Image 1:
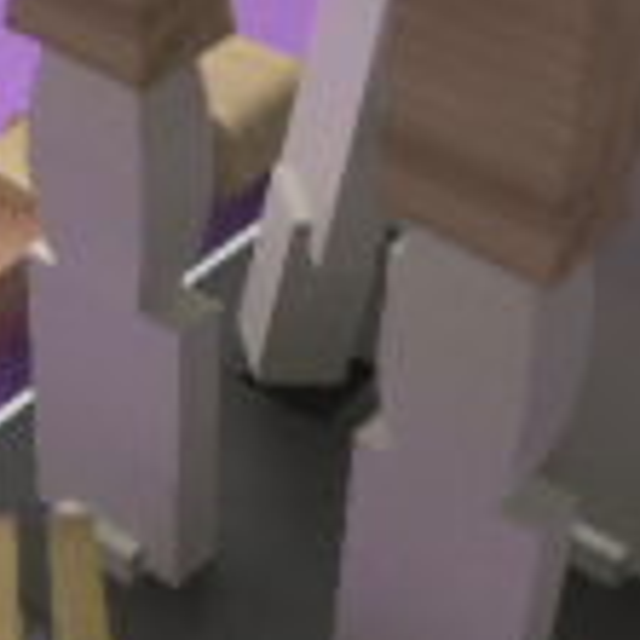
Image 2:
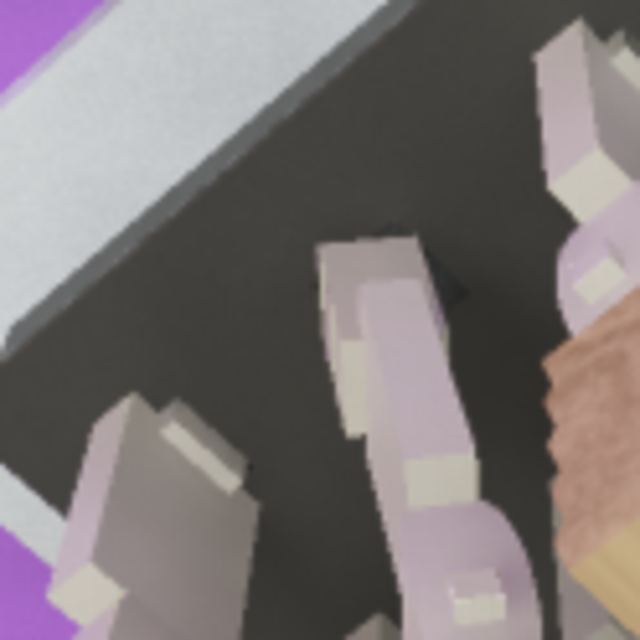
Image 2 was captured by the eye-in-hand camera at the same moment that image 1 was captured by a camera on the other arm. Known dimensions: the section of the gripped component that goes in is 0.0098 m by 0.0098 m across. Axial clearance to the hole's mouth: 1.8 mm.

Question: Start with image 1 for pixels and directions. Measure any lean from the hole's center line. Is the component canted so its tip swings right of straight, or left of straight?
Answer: Left

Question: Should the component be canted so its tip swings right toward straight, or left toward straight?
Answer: Right

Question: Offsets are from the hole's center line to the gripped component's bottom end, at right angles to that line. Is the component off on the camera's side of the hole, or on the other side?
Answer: the other side

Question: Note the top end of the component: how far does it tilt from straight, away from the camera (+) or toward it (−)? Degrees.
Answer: 2°

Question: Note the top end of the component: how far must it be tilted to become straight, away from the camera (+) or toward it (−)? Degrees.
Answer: -2°

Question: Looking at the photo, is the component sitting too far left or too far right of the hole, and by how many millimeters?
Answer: Too far left, 2.5 mm

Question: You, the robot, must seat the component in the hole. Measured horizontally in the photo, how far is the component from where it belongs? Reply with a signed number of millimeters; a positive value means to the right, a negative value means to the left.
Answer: -2.5 mm
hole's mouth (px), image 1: (310, 374)
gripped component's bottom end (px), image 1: (289, 354)
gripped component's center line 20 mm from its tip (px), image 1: (327, 205)
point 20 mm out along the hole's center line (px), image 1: (320, 228)
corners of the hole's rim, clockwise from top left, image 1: (237, 378), (301, 327), (382, 370), (320, 424)
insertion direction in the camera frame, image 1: [0.01, 0.80, 0.59]
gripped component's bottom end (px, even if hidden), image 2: (368, 282)
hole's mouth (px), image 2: (391, 289)
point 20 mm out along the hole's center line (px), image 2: (385, 383)
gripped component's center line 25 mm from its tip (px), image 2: (402, 401)
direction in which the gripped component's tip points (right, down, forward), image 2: [-0.22, -0.45, 0.86]
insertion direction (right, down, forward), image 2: [-0.07, -0.46, 0.89]
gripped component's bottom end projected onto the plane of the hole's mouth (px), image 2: (369, 275)
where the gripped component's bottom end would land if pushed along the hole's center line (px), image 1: (288, 366)

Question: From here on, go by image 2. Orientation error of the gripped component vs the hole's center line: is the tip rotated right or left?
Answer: left
